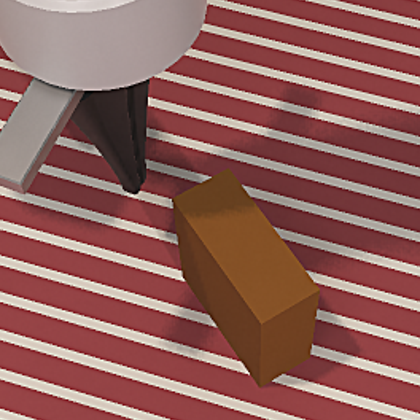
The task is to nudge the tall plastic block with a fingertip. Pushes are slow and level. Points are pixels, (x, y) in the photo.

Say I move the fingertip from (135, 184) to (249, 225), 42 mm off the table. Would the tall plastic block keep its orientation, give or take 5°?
No.
